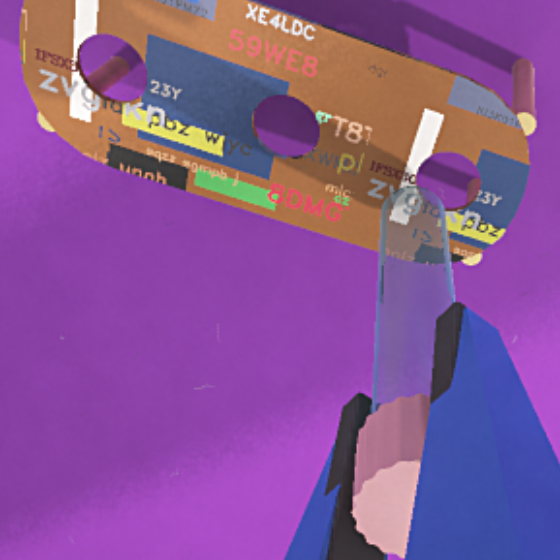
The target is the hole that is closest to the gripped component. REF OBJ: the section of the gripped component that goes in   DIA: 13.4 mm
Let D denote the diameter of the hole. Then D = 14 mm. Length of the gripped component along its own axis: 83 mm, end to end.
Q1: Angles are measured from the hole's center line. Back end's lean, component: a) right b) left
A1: a

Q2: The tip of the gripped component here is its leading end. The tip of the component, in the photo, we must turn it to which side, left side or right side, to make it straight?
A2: right

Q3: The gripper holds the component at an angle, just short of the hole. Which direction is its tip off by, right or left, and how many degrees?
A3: Left, 6 degrees

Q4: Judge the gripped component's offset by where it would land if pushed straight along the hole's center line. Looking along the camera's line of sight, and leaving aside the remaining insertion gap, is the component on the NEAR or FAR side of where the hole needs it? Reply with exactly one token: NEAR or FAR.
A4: FAR

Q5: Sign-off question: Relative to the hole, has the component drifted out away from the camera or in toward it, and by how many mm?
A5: Out away from the camera, 4.8 mm

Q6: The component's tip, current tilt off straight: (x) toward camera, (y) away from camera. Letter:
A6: y

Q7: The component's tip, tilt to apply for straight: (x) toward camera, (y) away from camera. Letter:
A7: x

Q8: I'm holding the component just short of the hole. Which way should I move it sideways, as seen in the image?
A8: Right.
